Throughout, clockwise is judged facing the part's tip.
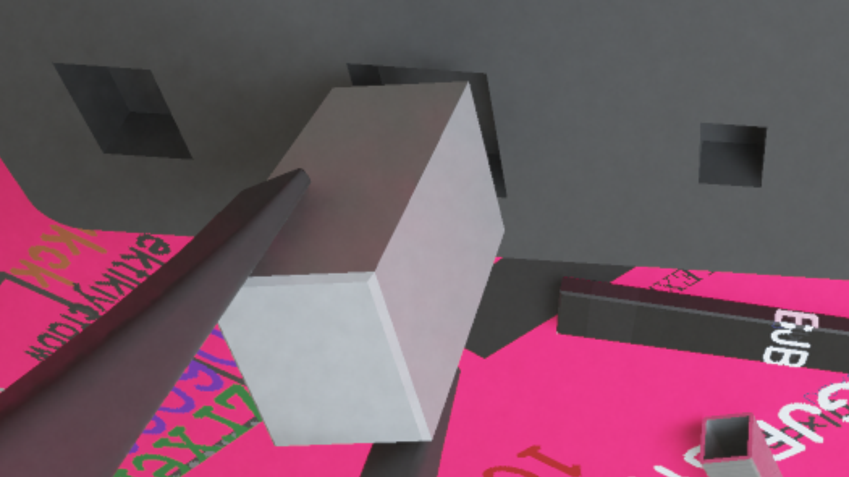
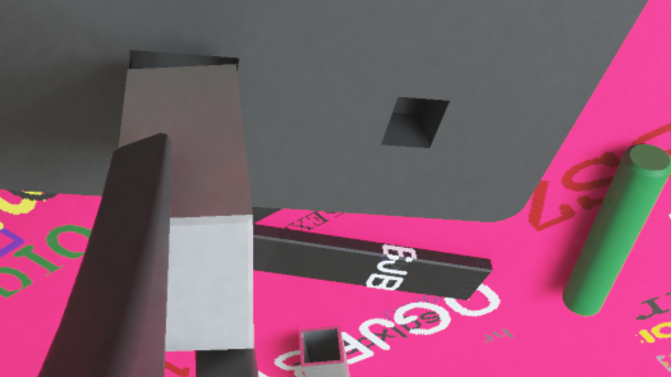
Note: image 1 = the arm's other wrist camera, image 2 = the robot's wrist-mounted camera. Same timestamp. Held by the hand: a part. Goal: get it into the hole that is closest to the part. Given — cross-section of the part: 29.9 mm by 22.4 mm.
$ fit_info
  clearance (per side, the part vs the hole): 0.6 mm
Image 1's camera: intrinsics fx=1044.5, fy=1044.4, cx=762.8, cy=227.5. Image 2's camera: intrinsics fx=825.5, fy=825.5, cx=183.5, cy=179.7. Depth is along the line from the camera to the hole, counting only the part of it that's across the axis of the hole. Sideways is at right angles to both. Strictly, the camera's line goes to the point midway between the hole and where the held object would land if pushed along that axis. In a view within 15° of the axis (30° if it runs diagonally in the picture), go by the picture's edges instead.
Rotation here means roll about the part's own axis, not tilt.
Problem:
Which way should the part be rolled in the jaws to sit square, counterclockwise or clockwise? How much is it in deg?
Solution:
19° clockwise
